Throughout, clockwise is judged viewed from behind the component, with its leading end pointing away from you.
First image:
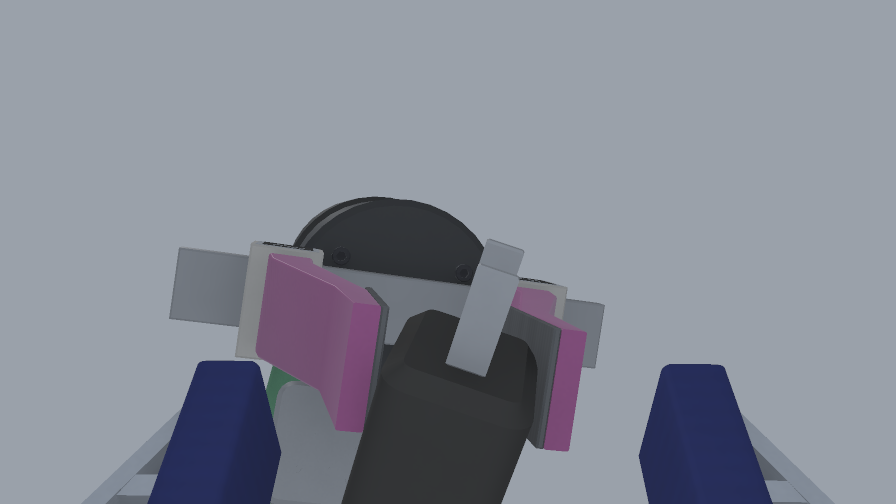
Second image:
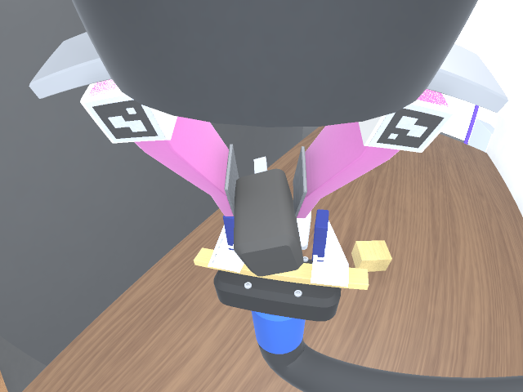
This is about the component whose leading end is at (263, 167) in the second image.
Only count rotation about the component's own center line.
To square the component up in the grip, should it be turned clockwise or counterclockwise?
clockwise
